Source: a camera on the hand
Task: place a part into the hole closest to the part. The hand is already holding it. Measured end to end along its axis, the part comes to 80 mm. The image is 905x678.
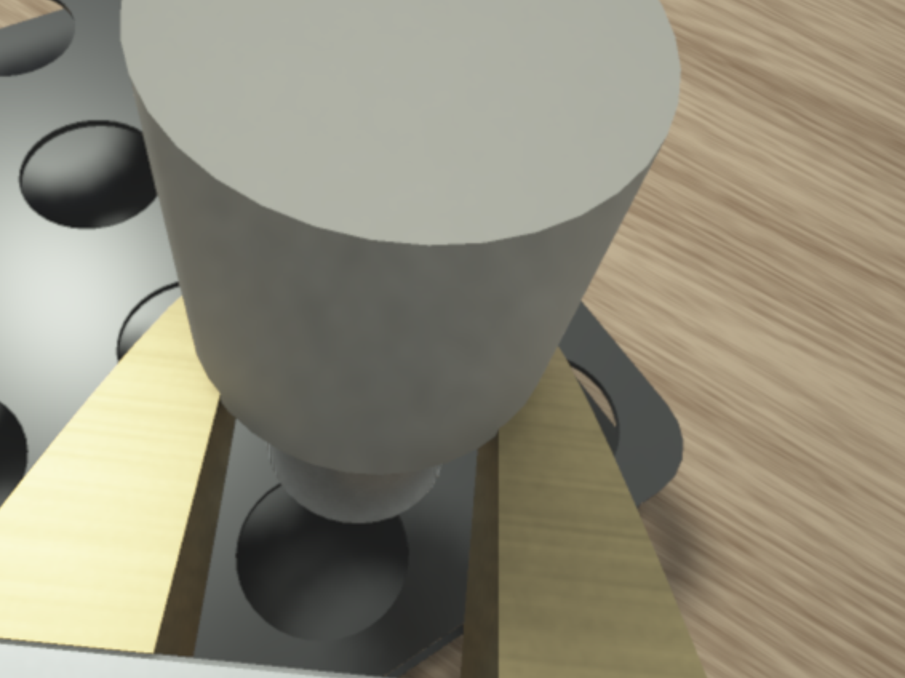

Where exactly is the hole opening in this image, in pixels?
(323, 551)

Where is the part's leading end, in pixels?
(356, 449)

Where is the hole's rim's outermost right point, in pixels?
(409, 554)

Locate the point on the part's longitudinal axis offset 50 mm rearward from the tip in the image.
(379, 262)

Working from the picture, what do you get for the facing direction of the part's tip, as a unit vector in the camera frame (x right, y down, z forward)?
[-0.12, 0.47, 0.87]

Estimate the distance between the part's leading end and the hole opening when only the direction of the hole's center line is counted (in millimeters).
21.1 mm

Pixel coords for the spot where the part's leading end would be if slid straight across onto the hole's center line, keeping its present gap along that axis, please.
(323, 514)

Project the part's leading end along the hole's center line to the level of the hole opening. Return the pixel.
(351, 494)

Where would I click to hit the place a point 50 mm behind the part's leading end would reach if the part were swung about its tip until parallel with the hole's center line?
(372, 269)

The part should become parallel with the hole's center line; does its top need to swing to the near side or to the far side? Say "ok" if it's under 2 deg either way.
ok

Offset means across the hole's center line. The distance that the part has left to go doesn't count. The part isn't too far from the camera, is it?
Yes, it is.

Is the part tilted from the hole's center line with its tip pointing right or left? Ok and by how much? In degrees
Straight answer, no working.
left, 1 deg
